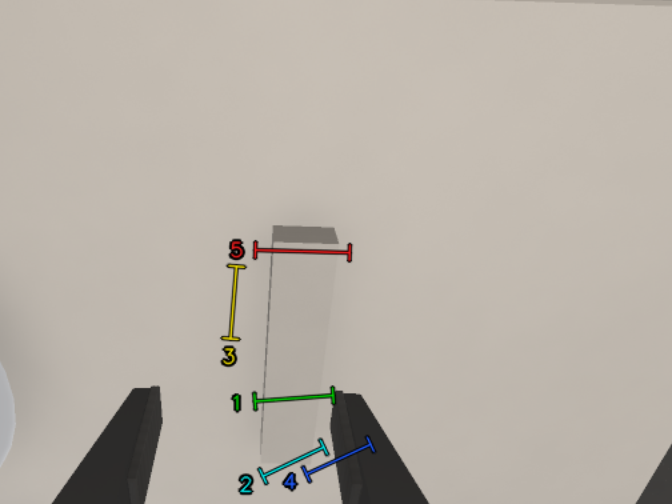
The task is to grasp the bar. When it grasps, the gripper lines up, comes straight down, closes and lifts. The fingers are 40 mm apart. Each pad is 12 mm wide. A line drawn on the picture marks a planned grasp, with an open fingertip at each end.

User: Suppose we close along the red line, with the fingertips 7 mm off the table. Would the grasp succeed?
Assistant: Yes
